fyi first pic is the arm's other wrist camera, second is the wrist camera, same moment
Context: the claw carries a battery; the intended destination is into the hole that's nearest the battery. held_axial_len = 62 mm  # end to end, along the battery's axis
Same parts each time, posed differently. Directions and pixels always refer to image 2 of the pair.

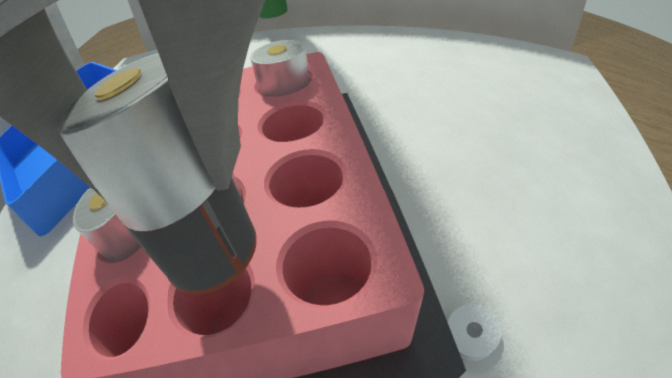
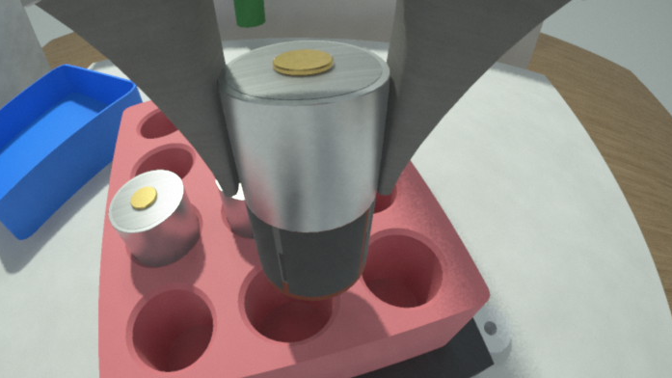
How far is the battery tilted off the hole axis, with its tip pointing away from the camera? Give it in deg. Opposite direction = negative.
-4
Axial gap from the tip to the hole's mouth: 21.9 mm

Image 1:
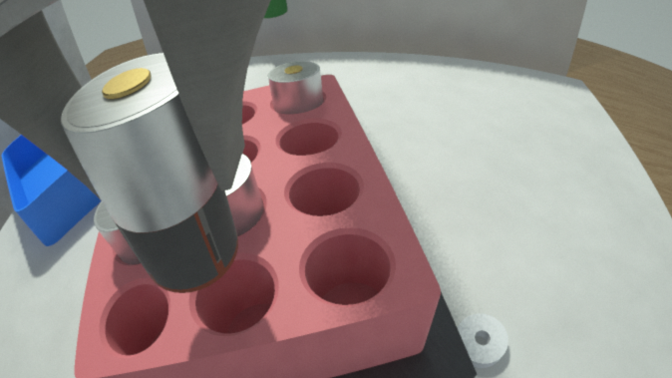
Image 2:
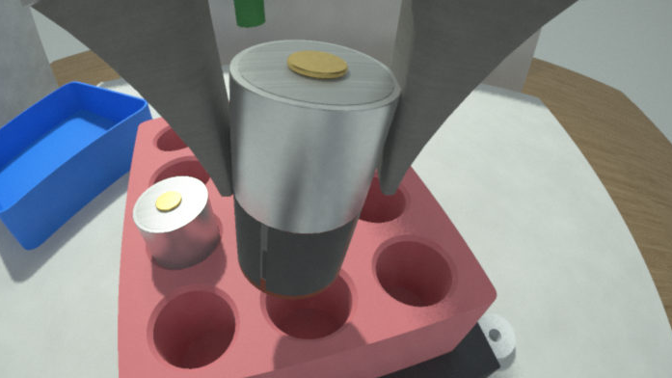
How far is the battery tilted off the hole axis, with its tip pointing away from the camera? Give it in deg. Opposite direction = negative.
2
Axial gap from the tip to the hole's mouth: 27.4 mm

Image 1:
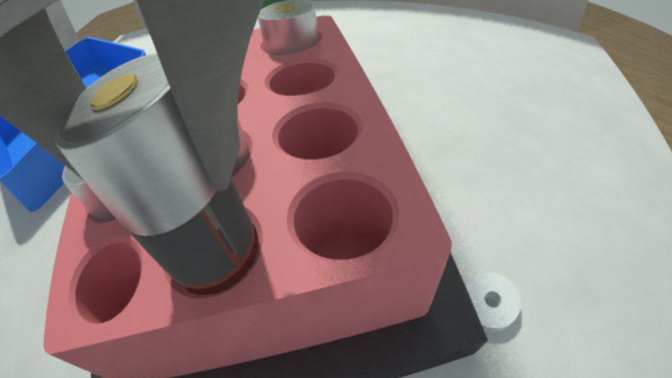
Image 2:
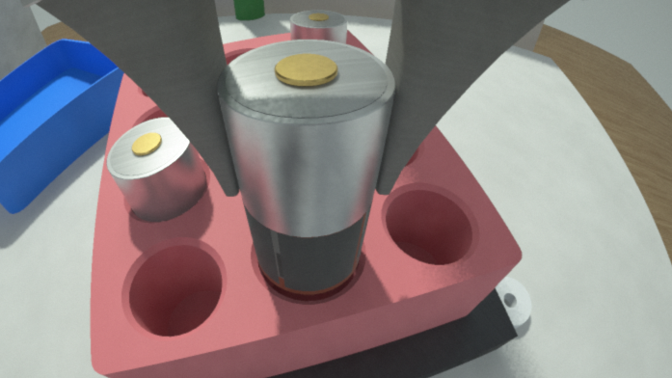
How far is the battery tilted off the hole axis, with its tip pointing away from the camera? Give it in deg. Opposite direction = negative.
0
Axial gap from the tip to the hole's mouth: 1.9 mm

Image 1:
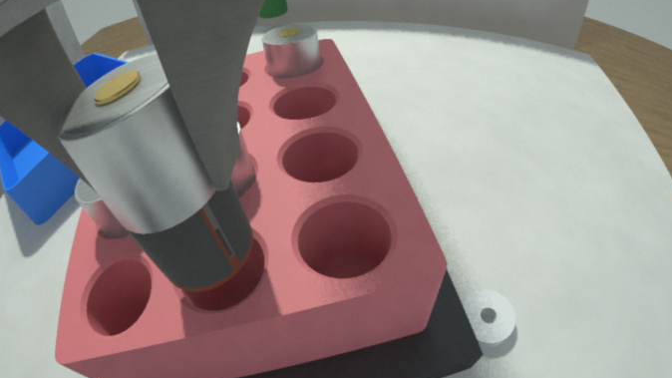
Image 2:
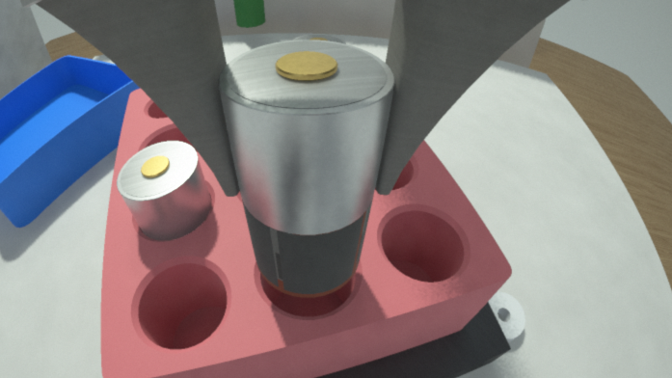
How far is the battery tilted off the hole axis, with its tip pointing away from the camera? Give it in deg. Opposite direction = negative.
0
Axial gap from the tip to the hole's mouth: 11.4 mm
